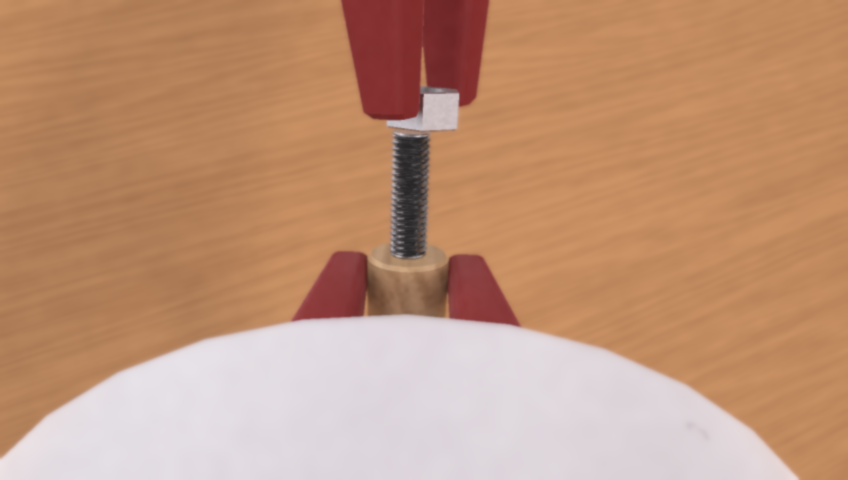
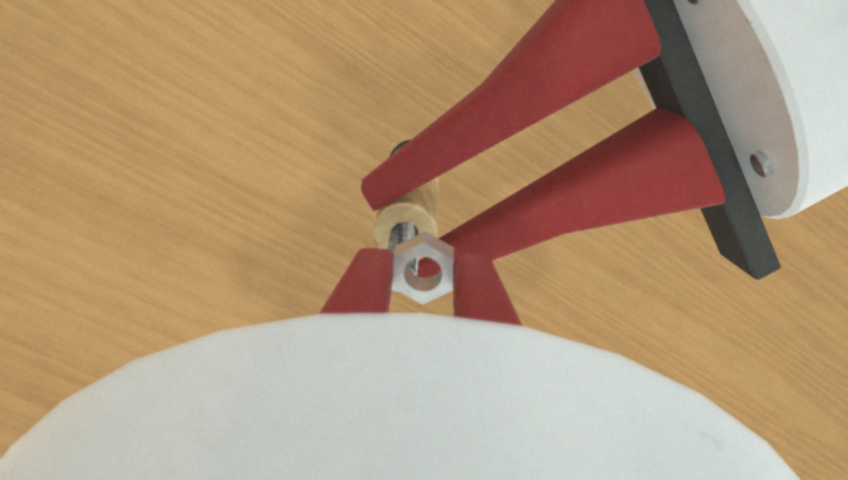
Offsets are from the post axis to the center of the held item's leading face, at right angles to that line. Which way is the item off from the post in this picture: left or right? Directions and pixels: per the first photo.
right

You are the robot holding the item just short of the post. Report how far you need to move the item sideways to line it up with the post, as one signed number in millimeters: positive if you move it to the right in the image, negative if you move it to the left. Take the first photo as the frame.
-1.4 mm

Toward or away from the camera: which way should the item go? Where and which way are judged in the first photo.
Away from the camera

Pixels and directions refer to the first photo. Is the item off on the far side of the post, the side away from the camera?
No
